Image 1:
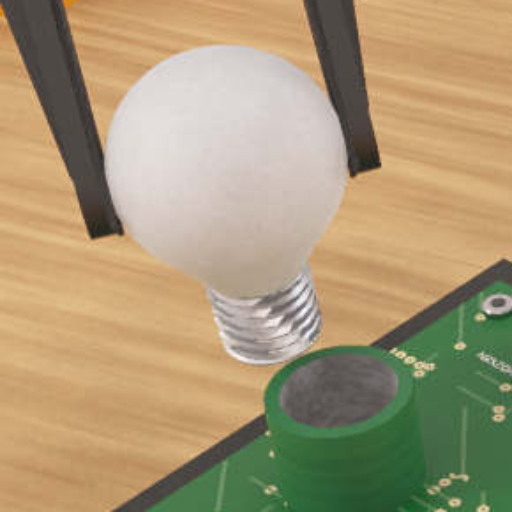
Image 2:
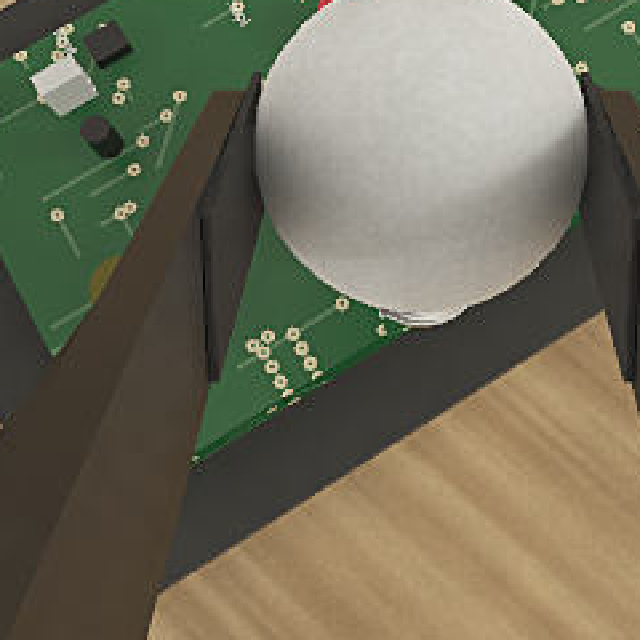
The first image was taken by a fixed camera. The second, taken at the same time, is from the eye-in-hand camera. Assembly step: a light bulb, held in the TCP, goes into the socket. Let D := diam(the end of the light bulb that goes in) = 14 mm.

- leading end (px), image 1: (272, 331)
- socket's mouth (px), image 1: (338, 390)
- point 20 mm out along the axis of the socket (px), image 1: (318, 269)
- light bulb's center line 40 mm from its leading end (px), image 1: (214, 113)
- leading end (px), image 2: (421, 268)
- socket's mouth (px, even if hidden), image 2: (366, 145)
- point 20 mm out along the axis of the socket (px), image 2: (346, 87)
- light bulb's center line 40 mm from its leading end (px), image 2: (421, 100)
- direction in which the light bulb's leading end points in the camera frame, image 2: [0.00, 0.48, 0.88]
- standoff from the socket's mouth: 1.1 mm
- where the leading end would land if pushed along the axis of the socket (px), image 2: (422, 270)
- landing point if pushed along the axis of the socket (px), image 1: (273, 338)
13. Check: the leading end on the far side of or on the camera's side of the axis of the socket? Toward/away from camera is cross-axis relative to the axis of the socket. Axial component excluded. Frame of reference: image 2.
camera's side
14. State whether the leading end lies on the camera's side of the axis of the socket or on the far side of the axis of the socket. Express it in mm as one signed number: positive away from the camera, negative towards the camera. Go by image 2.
-15.7
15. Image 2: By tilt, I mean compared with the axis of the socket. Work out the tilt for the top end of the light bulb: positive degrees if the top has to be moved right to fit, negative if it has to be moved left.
-6°
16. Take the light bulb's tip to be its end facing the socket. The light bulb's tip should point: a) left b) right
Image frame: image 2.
b
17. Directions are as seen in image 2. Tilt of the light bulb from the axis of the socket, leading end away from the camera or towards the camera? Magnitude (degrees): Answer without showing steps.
towards, 7°
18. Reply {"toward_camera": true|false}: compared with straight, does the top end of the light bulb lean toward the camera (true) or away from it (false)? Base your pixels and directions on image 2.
{"toward_camera": false}
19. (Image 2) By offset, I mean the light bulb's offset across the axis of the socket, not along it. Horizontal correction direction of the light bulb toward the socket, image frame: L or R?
L
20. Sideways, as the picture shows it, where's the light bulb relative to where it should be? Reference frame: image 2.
Too far right
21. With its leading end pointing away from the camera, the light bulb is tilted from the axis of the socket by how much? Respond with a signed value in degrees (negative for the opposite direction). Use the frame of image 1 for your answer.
8
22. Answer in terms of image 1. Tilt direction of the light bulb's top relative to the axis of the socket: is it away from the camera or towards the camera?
towards
